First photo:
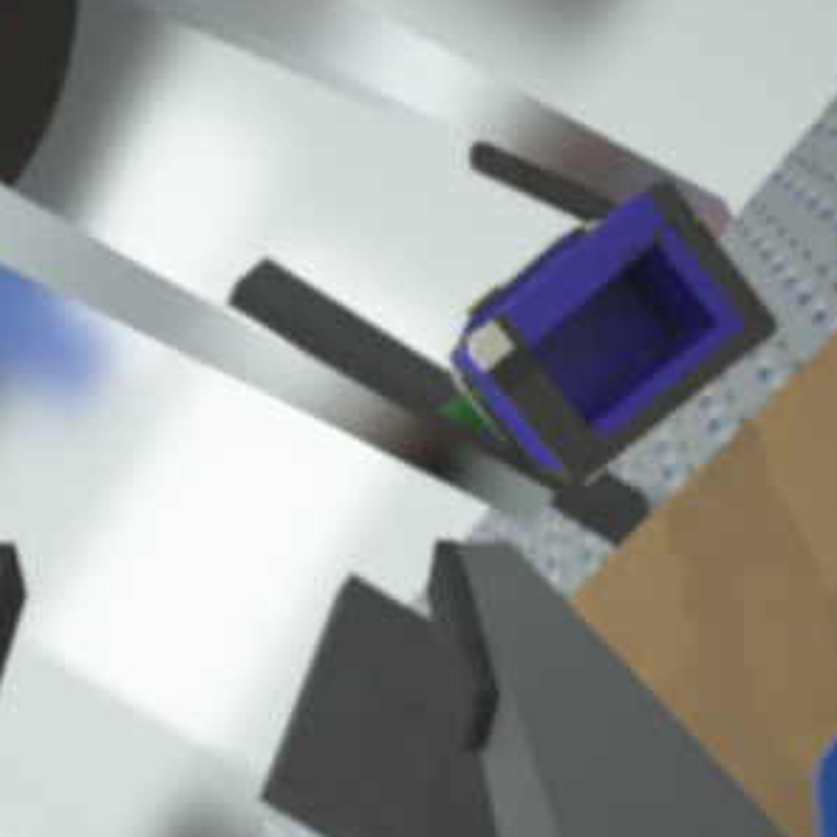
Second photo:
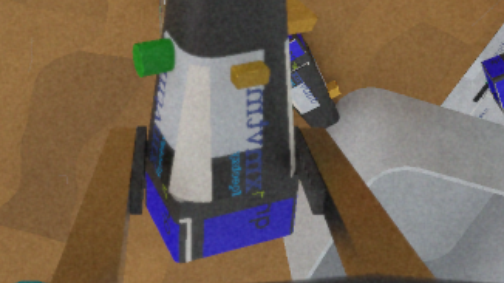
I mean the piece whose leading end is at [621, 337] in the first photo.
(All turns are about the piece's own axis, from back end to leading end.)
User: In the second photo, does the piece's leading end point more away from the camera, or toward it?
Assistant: away
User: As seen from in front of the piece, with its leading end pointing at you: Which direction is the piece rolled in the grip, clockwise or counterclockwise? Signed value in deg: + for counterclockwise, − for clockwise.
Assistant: -20
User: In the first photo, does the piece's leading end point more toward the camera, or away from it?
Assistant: toward
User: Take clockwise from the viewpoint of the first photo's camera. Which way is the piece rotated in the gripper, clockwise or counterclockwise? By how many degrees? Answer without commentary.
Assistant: 20° clockwise
